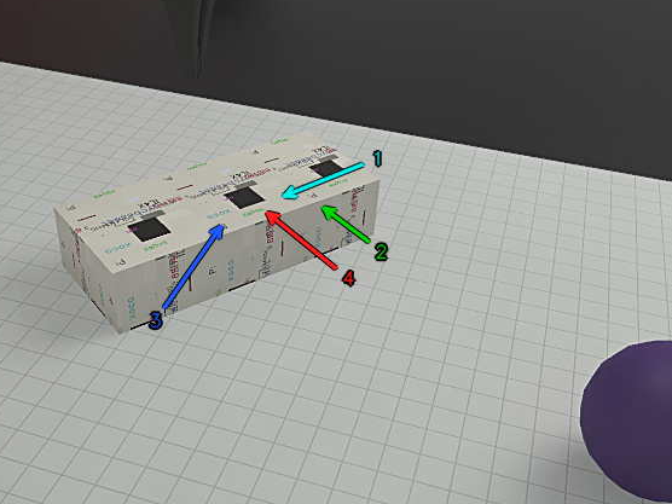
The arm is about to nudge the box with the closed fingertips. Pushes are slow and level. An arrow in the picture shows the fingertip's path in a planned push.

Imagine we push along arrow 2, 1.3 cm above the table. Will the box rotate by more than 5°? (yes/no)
yes
